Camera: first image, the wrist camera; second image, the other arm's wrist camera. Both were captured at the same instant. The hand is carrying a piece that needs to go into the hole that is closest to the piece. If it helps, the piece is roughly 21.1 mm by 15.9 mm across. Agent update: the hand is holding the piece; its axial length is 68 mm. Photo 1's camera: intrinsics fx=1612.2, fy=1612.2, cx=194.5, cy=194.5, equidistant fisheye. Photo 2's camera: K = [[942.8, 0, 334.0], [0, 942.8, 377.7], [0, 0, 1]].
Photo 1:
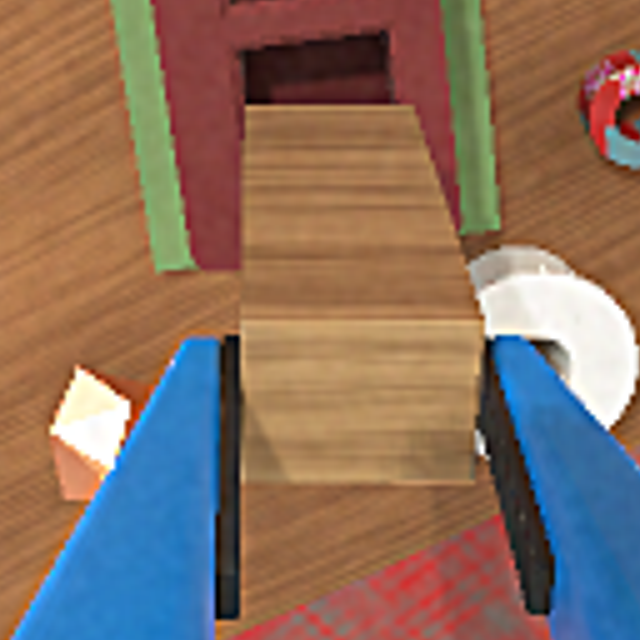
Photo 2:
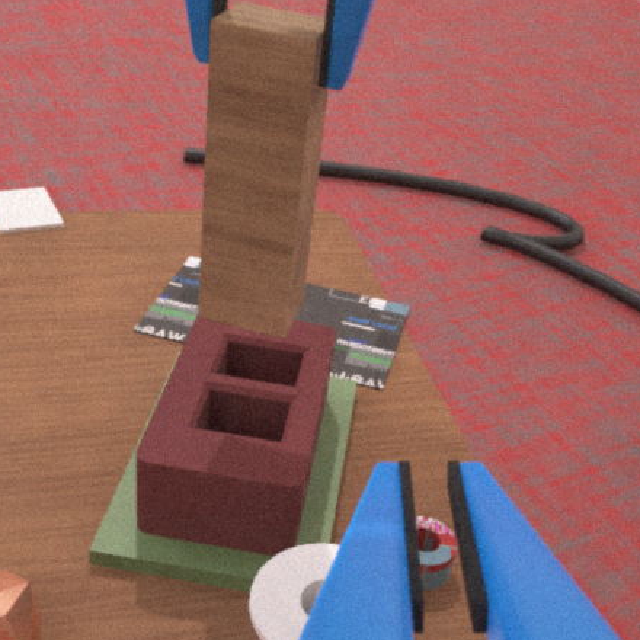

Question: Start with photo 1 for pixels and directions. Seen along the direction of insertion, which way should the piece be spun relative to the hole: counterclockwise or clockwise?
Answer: It should be spun counterclockwise.
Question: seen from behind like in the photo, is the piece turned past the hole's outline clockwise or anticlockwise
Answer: clockwise
